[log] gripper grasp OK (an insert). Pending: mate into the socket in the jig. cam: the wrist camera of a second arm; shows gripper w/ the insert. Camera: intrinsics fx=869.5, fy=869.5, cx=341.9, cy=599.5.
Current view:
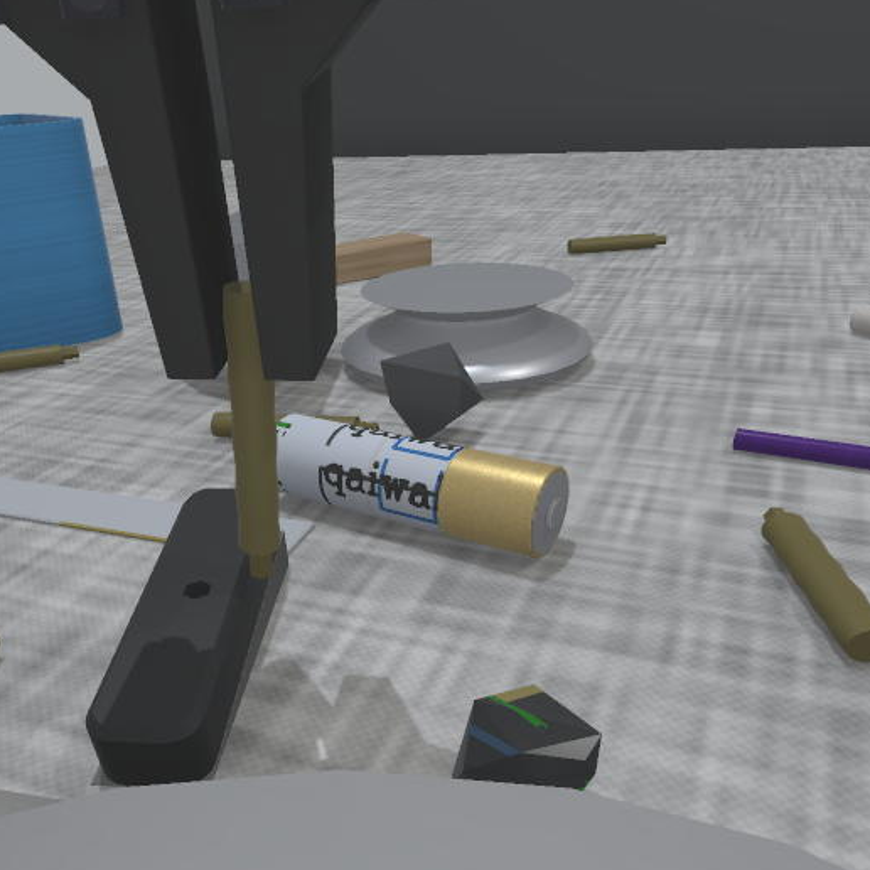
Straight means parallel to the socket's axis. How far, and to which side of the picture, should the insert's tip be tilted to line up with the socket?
6° to the right

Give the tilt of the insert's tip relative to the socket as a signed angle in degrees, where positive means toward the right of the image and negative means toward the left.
-6°

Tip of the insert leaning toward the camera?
Yes

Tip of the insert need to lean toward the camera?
No

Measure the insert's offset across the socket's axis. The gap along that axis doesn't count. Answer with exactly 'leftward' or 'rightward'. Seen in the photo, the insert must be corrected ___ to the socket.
leftward

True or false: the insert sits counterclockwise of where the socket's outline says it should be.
True.

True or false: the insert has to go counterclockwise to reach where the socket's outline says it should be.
False.
